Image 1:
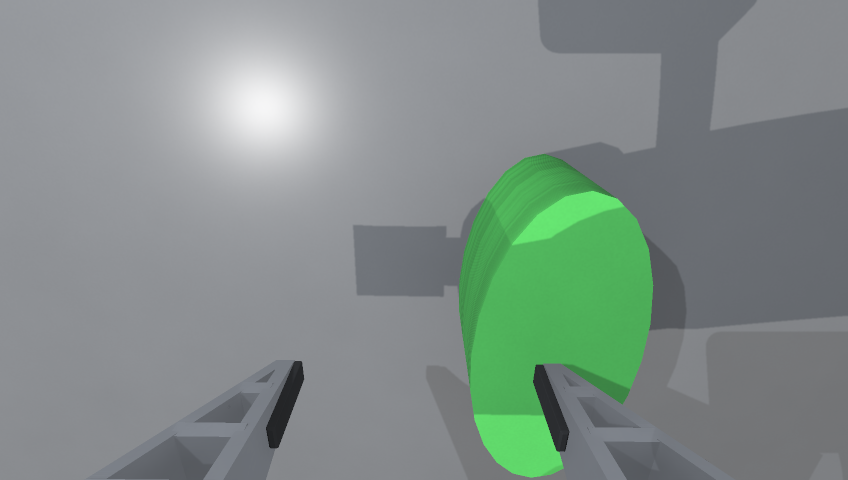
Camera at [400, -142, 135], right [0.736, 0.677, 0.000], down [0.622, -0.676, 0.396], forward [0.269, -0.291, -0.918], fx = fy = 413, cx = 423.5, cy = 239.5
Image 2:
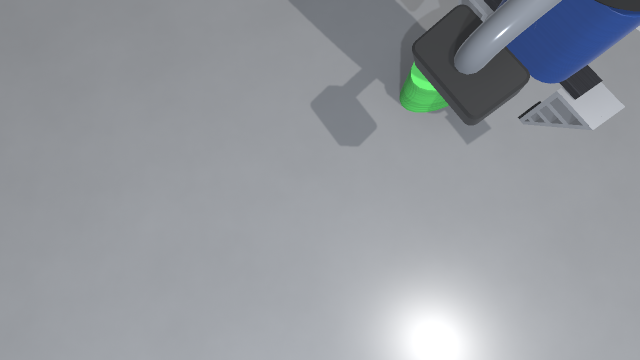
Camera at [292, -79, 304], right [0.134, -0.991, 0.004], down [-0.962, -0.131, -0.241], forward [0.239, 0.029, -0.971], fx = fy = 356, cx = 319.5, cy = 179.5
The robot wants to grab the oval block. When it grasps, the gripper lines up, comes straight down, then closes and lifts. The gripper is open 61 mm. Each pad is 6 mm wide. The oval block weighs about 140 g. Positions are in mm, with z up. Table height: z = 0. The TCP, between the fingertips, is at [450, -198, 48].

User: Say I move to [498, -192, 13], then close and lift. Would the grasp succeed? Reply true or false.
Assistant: true

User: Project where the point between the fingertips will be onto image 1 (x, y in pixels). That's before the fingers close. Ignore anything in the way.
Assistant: [525, 364]

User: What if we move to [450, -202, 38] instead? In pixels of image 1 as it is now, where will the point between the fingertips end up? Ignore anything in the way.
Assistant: [411, 352]
